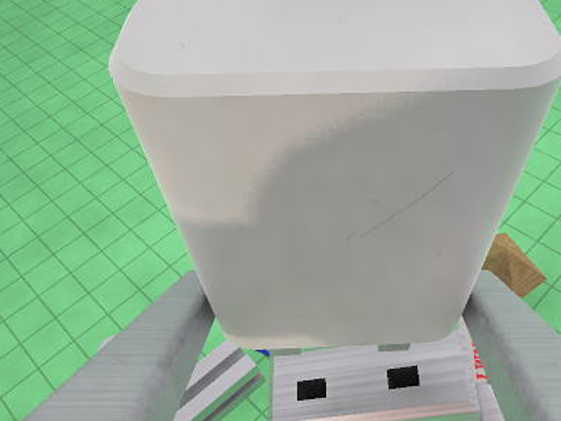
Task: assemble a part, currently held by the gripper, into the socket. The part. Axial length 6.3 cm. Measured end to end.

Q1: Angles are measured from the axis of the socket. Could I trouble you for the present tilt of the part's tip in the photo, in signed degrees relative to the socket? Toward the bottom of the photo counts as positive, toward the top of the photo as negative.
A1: +4°

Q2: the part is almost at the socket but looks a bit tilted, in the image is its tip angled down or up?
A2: its tip is angled down.

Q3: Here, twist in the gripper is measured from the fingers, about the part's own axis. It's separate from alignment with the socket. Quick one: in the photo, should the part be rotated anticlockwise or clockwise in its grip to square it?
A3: It should be rotated clockwise in its grip.

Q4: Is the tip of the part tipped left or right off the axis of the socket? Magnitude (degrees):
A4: Left, 14°

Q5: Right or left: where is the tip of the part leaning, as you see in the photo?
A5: left

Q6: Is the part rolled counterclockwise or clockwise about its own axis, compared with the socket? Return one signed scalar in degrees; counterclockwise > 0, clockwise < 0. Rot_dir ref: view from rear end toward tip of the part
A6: 1

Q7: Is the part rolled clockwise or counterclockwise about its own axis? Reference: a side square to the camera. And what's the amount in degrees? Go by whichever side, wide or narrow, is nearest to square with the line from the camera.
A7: Counterclockwise, 3°

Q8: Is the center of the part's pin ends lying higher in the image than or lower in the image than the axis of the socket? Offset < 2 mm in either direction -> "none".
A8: Higher

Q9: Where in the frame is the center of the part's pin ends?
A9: [339, 345]

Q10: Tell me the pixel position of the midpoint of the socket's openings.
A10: [356, 383]

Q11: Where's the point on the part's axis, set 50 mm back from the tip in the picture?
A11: [339, 141]

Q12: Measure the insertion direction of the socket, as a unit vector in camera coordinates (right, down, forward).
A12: [0.25, 0.48, 0.84]

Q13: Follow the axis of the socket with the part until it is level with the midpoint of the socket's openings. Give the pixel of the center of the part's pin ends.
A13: [356, 372]

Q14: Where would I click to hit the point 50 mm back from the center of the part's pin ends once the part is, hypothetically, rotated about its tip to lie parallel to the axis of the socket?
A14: [230, 171]
